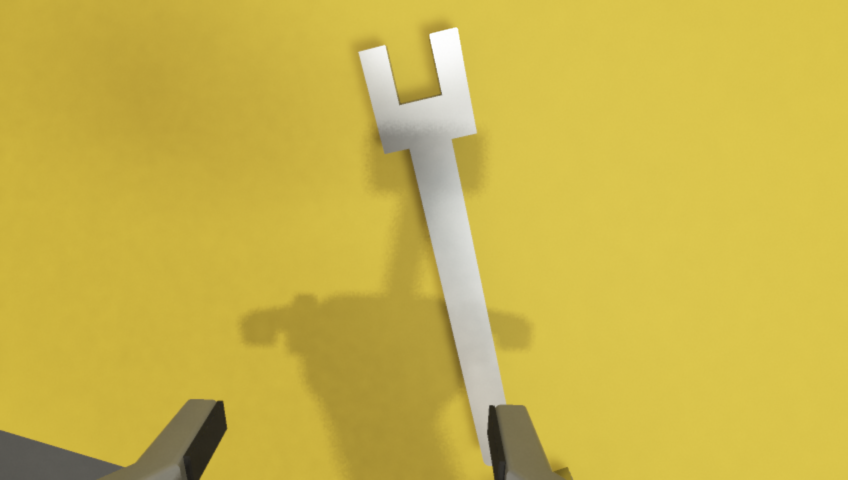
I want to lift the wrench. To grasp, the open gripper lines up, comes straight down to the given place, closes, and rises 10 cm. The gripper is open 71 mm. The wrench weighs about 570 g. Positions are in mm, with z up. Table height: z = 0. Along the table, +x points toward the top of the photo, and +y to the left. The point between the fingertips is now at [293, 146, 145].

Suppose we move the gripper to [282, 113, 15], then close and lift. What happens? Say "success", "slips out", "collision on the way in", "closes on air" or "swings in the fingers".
closes on air

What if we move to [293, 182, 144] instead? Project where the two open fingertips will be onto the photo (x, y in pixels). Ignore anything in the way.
[95, 411] and [354, 415]

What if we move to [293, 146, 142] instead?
[230, 406] and [486, 410]
